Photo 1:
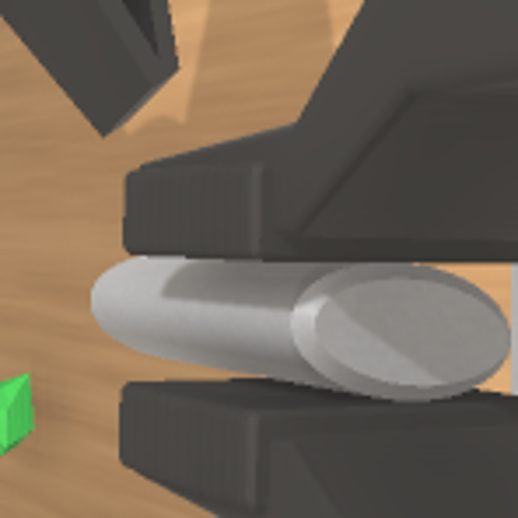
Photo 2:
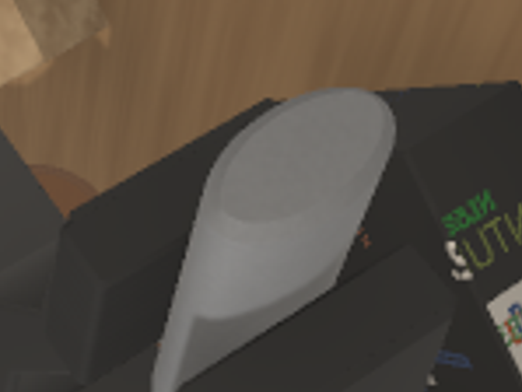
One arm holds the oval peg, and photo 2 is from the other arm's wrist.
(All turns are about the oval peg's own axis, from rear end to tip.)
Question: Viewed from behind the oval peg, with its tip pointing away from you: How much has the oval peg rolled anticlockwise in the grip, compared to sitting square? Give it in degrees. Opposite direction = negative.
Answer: -5.5
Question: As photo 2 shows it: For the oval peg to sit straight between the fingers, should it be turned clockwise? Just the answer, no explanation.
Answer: yes
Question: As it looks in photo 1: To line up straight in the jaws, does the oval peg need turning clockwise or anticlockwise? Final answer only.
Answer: anticlockwise
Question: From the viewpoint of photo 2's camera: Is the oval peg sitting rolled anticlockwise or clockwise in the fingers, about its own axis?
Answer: anticlockwise
